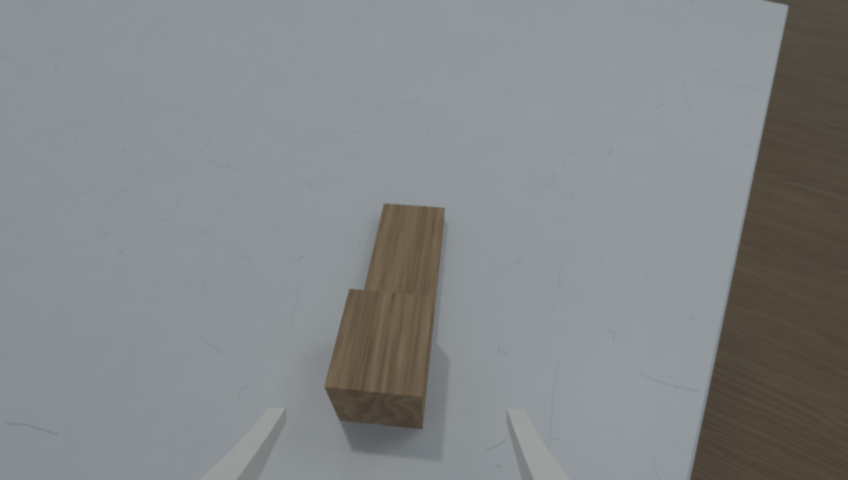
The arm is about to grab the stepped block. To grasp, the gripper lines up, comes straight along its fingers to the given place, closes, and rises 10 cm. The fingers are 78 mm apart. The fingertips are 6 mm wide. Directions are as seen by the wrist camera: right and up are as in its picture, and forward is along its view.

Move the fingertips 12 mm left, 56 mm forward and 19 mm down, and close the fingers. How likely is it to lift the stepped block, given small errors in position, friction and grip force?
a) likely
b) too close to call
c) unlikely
a

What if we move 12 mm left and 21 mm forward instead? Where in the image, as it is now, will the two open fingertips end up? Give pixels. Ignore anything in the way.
(273, 393) and (467, 394)
